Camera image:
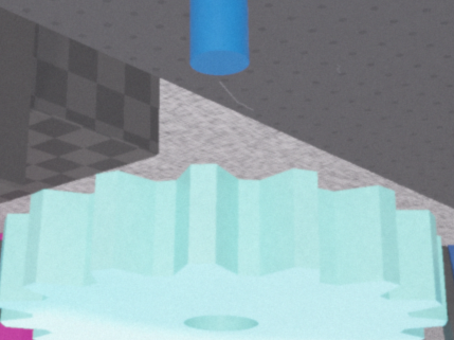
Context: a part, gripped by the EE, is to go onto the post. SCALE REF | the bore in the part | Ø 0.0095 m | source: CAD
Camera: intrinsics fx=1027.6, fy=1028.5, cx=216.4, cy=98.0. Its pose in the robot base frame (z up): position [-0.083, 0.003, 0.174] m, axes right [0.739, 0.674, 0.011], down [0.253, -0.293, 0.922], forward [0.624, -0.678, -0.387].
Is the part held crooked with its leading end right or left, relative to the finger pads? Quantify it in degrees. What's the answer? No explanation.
0°

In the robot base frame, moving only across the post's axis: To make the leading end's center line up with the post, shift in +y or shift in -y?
-y

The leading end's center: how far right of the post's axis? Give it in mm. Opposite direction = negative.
0

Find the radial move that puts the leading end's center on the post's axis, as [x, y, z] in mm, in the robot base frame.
[2.8, -3.0, 0.0]

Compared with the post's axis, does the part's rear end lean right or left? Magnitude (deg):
left, 1°

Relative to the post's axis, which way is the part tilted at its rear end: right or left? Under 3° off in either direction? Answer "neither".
neither

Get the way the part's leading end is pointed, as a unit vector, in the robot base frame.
[0.04, -0.01, -1.00]

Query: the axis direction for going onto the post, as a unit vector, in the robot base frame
[0.00, 0.00, -1.00]

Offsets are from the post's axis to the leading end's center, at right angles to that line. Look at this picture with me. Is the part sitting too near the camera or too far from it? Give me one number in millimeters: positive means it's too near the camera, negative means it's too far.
+4 mm

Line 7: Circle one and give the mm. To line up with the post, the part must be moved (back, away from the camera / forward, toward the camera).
Back, away from the camera, 4 mm

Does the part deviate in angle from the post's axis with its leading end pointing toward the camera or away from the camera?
away
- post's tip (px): (219, 63)
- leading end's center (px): (222, 240)
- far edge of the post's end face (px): (219, 75)
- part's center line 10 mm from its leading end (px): (221, 317)
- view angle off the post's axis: 65°
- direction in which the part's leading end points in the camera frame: [0.01, -0.91, 0.41]
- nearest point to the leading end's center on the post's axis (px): (222, 248)
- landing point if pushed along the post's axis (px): (219, 50)
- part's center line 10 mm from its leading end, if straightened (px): (223, 317)
